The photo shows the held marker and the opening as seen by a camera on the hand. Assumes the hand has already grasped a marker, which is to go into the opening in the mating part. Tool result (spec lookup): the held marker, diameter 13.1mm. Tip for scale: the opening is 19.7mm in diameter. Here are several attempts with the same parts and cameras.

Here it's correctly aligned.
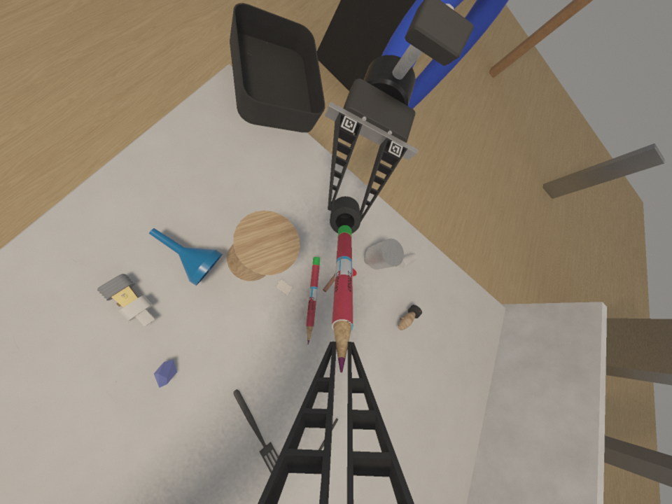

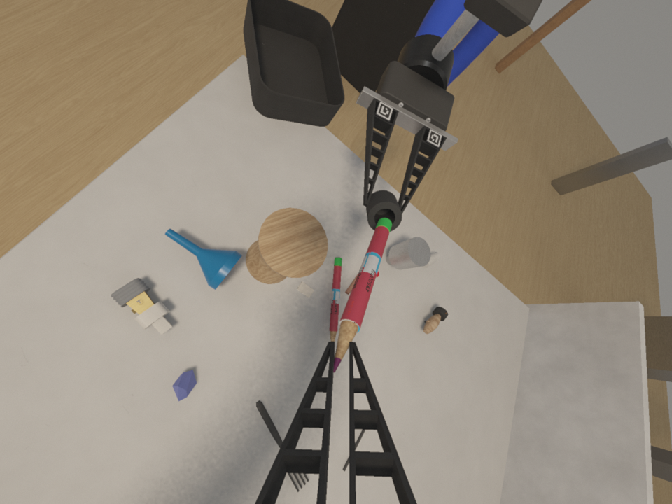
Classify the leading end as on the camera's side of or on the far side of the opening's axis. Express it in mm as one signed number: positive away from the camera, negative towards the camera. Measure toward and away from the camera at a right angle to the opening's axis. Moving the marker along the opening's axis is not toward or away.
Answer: 3.2
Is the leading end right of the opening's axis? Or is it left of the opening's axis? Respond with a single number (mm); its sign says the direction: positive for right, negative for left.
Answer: -1.0
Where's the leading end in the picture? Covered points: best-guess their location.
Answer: [384, 223]
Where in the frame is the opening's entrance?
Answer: [384, 218]

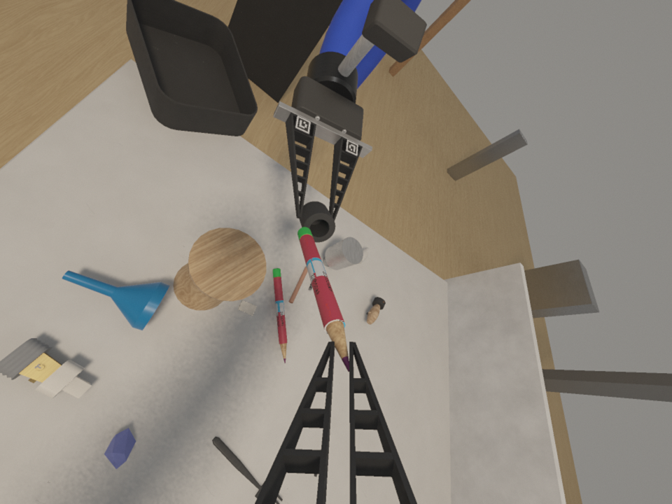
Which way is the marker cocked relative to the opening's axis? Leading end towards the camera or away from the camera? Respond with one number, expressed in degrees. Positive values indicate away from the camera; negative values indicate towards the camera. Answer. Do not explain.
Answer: 0
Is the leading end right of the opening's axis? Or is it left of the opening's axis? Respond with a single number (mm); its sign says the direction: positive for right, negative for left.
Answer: -15.6
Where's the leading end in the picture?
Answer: [304, 232]
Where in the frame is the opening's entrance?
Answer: [319, 228]

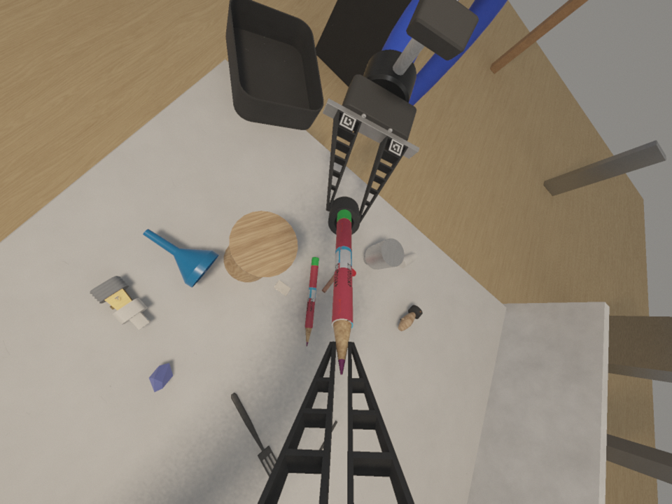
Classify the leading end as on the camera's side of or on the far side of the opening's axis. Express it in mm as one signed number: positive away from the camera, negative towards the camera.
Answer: -14.8
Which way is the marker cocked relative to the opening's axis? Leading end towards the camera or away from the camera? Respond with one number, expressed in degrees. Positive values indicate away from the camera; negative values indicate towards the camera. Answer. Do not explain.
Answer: -7
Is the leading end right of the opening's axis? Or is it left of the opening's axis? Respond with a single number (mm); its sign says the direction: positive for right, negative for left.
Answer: 0.1
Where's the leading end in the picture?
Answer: [344, 215]
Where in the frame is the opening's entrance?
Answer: [344, 223]

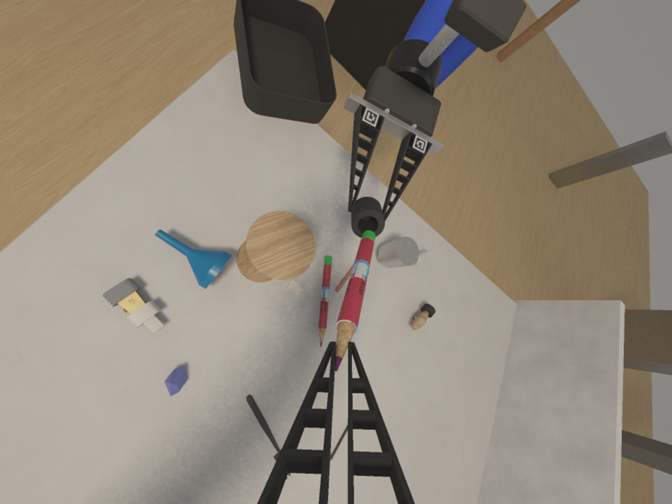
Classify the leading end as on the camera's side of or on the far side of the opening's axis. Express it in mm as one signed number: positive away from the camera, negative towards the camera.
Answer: 10.5
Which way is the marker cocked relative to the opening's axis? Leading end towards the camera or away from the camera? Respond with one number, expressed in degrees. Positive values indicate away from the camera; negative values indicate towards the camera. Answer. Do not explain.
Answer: 6
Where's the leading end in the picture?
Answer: [368, 235]
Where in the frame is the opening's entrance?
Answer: [368, 225]

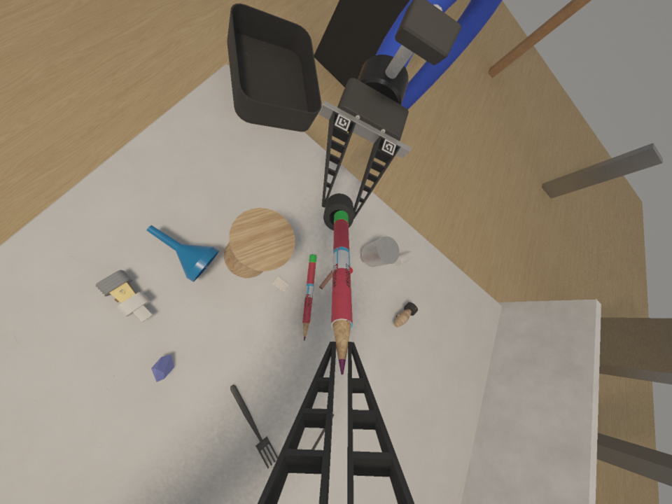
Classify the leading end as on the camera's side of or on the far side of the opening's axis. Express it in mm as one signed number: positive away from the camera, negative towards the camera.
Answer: -15.8
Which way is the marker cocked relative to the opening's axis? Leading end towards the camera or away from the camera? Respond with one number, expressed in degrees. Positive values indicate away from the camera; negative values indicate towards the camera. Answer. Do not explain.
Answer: -7
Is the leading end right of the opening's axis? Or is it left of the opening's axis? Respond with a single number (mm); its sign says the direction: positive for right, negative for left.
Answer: 2.5
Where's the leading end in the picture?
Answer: [341, 216]
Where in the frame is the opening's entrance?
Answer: [338, 218]

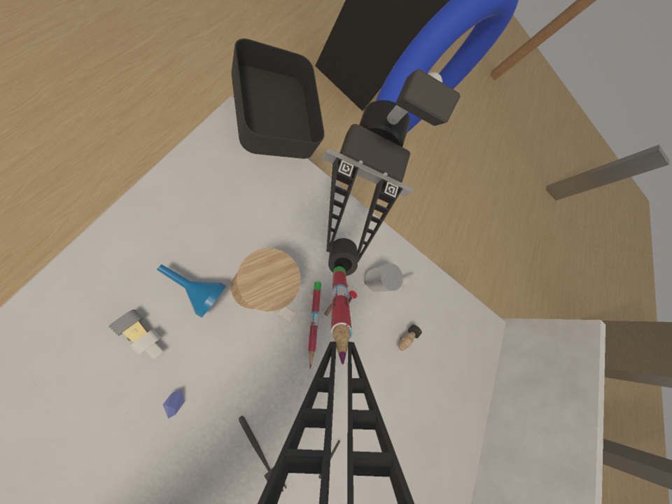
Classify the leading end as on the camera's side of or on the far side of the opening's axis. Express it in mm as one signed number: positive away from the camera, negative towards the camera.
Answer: 0.4
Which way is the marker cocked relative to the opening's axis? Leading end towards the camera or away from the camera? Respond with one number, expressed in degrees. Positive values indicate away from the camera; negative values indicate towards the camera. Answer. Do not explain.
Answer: 20
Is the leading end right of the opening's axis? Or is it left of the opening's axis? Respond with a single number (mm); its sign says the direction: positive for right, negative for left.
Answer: -3.6
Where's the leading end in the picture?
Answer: [339, 272]
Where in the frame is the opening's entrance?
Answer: [343, 264]
